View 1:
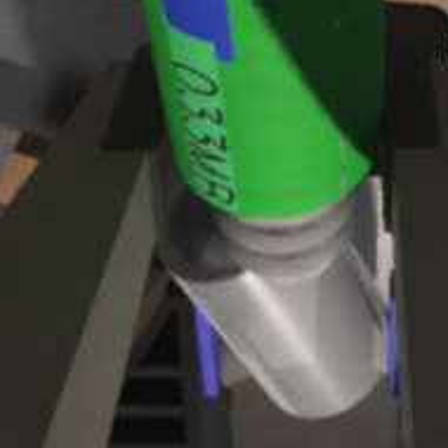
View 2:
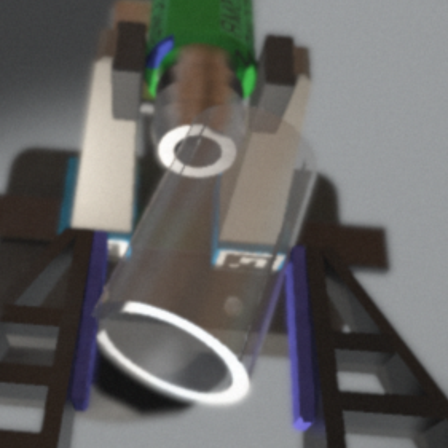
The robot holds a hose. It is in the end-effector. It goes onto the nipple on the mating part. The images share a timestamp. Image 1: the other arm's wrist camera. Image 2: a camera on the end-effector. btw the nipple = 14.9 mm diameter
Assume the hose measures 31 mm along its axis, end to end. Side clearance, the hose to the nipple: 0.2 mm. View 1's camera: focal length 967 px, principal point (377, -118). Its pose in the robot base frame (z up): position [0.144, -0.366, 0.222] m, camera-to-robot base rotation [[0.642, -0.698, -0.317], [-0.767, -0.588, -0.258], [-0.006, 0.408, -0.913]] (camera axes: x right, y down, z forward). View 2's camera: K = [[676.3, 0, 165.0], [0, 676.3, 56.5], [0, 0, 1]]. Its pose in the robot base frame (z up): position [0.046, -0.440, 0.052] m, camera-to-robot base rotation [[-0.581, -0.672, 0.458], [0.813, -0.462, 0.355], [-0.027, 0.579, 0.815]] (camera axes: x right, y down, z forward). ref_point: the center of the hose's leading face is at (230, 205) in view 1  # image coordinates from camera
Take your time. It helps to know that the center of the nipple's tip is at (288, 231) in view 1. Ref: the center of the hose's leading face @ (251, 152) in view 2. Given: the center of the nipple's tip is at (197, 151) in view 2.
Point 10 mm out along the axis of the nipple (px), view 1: (293, 282)
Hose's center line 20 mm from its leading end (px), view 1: (296, 299)
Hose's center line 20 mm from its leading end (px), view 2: (201, 271)
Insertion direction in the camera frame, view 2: [0.06, -0.65, 0.76]
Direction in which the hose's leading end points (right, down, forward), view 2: [0.39, -0.62, 0.68]
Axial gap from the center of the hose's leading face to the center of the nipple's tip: 4.8 mm
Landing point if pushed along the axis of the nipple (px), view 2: (250, 127)
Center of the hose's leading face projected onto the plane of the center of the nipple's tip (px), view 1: (226, 179)

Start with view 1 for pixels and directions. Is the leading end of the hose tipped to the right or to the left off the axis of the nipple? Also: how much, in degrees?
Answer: 18° left

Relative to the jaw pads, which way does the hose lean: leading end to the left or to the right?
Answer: Left

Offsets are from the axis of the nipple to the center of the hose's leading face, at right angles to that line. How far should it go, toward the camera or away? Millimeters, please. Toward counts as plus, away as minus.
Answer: +7.6 mm

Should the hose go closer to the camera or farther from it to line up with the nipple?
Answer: Closer

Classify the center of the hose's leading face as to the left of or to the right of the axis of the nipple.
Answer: Left

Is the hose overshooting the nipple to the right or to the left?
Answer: left

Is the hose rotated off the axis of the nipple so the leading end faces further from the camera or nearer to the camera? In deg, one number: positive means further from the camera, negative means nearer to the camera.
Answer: 7

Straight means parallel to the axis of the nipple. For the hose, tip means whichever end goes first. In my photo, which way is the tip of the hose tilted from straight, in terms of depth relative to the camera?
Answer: Away from the camera
